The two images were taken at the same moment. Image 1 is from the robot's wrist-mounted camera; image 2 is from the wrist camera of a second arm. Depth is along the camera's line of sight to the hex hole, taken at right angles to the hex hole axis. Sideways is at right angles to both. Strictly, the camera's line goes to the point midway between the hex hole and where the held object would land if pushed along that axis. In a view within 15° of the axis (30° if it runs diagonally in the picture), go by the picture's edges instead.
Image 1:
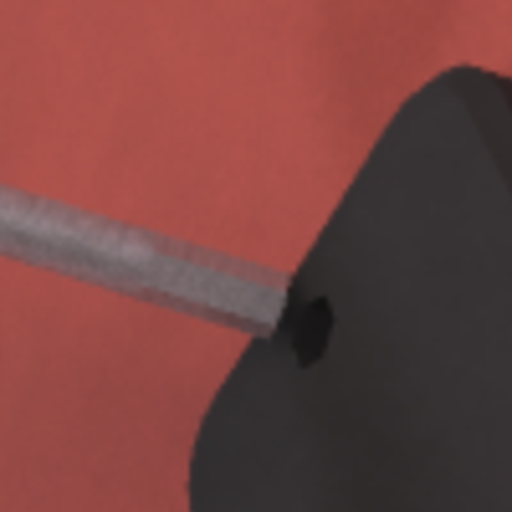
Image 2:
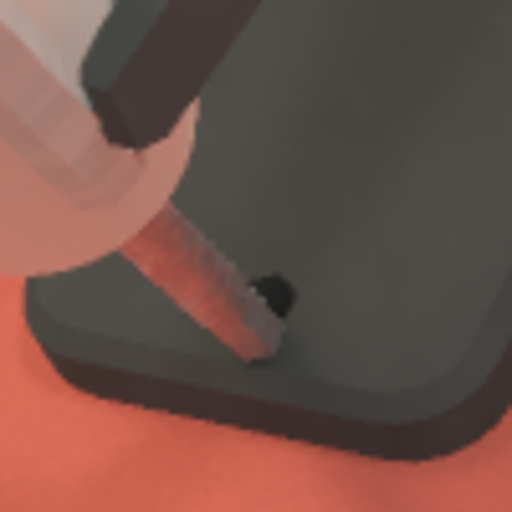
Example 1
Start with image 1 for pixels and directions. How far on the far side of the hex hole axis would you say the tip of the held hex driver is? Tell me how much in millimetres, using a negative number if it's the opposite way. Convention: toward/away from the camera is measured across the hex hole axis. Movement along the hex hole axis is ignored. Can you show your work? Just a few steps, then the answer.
Image 1: tip at (282, 307), hex hole at (313, 331)
Image 2: tip at (256, 333), hex hole at (265, 300)
Let g be the gap along the axis, d the offset away from image 1's camera, and s the offset downward in image 1
s ≈ -1.1 mm
In image 1 it looks 2.5 mm out along the axis: 0.87 g + 0.49 d = 2.5
In image 2 it looks -2.0 mm out along the axis: 0.67 g - 0.73 d - 0.15 s = -2.0
Solving: g = 0.8 mm, d = 3.7 mm
Final answer: 3.7
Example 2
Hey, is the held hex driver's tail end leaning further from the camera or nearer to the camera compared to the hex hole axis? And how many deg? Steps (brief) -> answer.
If it were straight, the held hex driver would be seen about 62° from end-on
It's seen about 83° from end-on
Its tail end leans 83 - 62 = 21° further from the camera, so its tip points nearer to the camera
Final answer: Further, 21 deg
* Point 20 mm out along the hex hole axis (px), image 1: (53, 264)
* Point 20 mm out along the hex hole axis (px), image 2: (179, 134)
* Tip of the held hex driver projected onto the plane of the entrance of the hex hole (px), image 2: (259, 339)
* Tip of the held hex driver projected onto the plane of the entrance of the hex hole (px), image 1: (292, 310)
